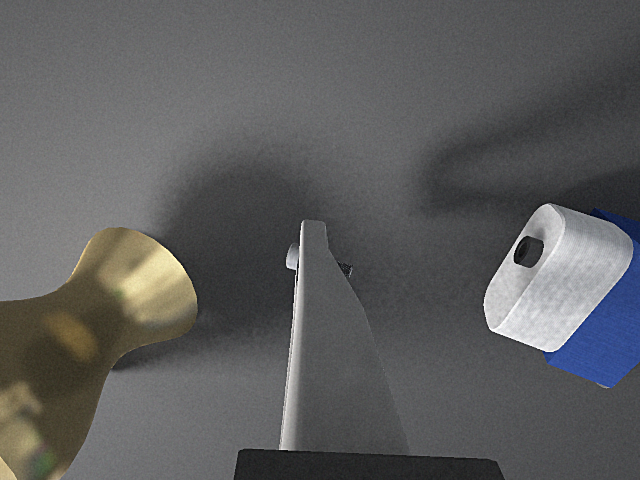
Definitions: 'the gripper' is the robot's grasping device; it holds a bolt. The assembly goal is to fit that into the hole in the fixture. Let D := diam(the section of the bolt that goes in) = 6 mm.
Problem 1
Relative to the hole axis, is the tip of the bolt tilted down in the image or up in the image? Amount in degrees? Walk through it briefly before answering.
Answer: Tip at (351, 271)
20 mm back along its center line: (306, 259)
If it were straight, that would be at (307, 254)
The difference has a component of 4.6 px down in the image
At about 2.32 px/mm, that's 4.6 / 2.32 = 2.0 mm
Its rear end leans asin(2.0 / 20) = 6° that way, so its tip points up in the image
Final answer: Up, 6°
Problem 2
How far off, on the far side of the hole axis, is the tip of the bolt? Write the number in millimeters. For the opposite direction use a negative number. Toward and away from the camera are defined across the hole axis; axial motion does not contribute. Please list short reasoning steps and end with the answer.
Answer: Tip at (351, 271), hole at (521, 249)
Gap along the axis ≈ 62.1 mm
Pushed straight in, it lands at (499, 327)
Its miss has a component of 8.1 px closer to the camera
Scale that way ≈ 1.07 px/mm
Offset = 8.1 / 1.07 = 7.6 mm
Final answer: -7.6
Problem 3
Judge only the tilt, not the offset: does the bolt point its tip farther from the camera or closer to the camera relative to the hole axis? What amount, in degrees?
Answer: 0°
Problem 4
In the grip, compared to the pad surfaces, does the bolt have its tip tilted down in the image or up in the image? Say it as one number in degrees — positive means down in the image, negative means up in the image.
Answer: 2
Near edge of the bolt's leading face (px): (351, 272)
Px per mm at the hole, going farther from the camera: 1.1
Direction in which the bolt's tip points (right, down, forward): [0.96, 0.25, -0.14]
